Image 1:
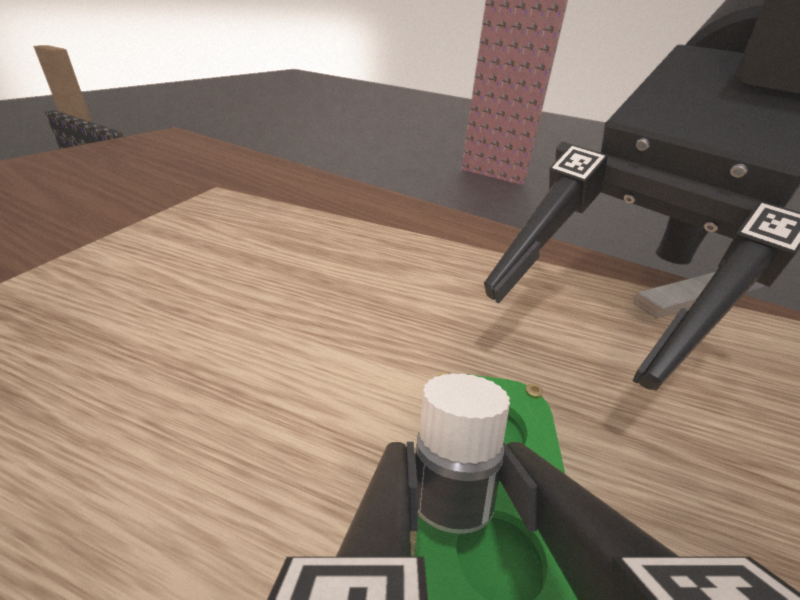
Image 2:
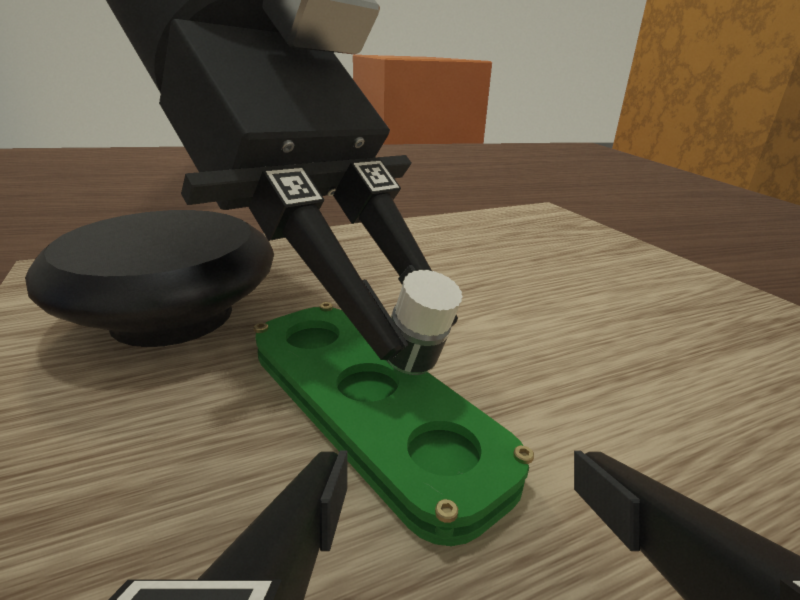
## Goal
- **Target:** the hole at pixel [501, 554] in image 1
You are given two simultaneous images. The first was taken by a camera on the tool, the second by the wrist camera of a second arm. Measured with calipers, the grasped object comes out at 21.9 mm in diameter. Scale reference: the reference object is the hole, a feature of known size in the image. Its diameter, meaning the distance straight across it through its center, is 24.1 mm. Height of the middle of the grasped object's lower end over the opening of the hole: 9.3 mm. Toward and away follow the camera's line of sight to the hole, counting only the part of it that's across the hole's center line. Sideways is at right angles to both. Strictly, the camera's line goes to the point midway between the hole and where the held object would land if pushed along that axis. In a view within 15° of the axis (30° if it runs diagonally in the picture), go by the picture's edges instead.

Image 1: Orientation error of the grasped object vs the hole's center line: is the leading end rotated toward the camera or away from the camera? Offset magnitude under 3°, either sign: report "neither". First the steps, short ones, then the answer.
Leading end at (451, 505)
30 mm back along its center line: (464, 408)
If it were straight, that would be at (469, 435)
The difference has a component of 27.0 px away from the camera
At about 3.3 px/mm, that's 27.0 / 3.3 = 8.2 mm
Its rear end leans asin(8.2 / 30) = 16° that way, so its leading end points toward the camera
Final answer: Toward
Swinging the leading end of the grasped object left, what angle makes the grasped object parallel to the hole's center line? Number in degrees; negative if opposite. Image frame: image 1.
7
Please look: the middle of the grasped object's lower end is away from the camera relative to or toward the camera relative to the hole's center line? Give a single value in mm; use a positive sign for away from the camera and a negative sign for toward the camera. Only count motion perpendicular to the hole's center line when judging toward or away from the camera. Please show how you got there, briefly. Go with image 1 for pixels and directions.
Image 1: leading end at (451, 505), hole at (501, 554)
Image 2: leading end at (408, 355), hole at (367, 381)
Let g be the gap along the axis, d the offset away from image 1's camera, and s the offset to the right in image 1
s ≈ -15.9 mm
In image 1 it looks 3.6 mm out along the axis: 0.46 g + 0.88 d + 0.11 s = 3.6
In image 2 it looks 9.4 mm out along the axis: 0.79 g - 0.59 d - 0.17 s = 9.4
Solving: g = 9.4 mm, d = 1.2 mm
Final answer: 1.2
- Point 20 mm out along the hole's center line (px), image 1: (518, 516)
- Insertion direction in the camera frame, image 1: [-0.06, 0.81, 0.59]
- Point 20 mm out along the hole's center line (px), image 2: (367, 337)
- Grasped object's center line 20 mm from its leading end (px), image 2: (422, 318)
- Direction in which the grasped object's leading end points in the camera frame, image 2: [-0.24, 0.74, 0.63]
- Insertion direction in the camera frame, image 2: [-0.03, 0.88, 0.47]
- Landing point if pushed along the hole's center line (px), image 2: (407, 375)
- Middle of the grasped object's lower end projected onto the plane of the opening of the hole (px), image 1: (447, 522)
